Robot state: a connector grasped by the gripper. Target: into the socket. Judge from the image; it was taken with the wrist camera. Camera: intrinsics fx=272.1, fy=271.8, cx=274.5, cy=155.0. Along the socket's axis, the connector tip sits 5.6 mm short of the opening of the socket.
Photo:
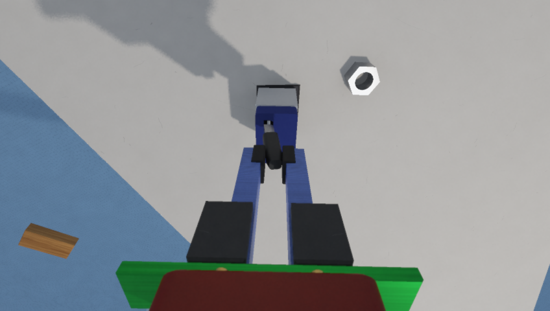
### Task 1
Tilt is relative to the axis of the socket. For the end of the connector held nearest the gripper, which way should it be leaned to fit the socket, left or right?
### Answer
left
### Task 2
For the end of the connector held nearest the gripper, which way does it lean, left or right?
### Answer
right
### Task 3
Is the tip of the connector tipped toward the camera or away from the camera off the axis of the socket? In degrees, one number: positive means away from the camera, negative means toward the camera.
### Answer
-6
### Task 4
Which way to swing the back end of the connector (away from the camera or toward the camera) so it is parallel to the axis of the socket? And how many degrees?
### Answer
Toward, 6°
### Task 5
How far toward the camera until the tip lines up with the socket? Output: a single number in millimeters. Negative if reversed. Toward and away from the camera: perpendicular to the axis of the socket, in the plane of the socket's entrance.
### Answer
0
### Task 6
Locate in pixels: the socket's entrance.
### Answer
[268, 124]
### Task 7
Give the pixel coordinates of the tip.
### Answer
[268, 128]
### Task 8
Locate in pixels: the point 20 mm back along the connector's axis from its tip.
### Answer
[271, 144]
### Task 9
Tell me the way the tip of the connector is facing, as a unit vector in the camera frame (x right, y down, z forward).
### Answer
[-0.13, -0.66, 0.74]
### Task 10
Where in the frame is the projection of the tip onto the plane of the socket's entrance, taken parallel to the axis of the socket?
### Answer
[268, 124]
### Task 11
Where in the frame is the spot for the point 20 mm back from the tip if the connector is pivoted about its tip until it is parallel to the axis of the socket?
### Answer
[267, 142]
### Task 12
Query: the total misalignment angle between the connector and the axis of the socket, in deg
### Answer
11°
